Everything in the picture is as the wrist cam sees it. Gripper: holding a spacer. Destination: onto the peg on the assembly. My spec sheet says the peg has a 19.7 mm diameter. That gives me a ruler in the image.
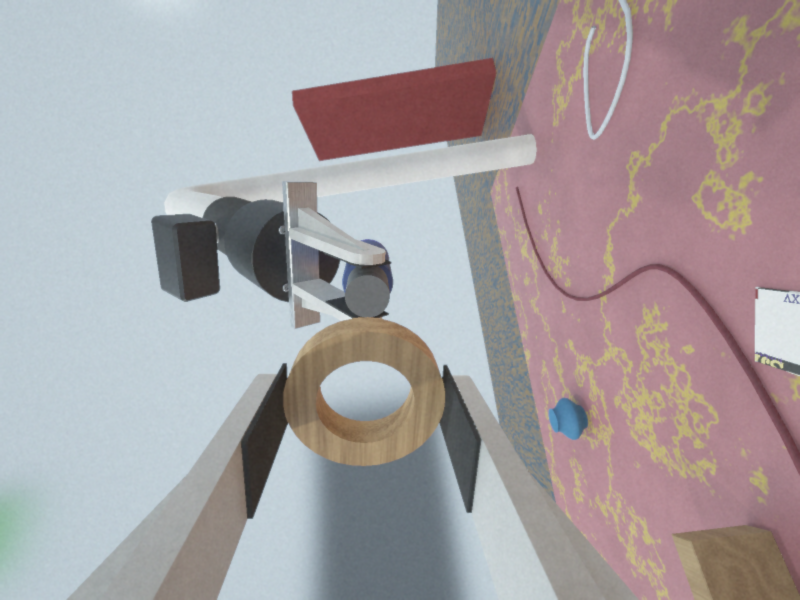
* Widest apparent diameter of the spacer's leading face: 148 px
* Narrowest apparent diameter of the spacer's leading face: 125 px
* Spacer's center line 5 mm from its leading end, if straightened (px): (365, 395)
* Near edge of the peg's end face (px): (368, 275)
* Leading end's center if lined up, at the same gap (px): (365, 377)
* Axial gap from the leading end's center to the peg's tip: 62.8 mm
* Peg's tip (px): (367, 296)

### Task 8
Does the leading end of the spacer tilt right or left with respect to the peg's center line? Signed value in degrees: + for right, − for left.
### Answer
0

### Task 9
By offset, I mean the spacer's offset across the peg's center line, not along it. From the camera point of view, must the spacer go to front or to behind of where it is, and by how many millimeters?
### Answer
To front, 2.3 mm

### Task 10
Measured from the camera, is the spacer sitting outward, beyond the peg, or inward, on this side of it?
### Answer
Outward
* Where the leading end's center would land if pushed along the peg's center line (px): (367, 301)
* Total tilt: 0°
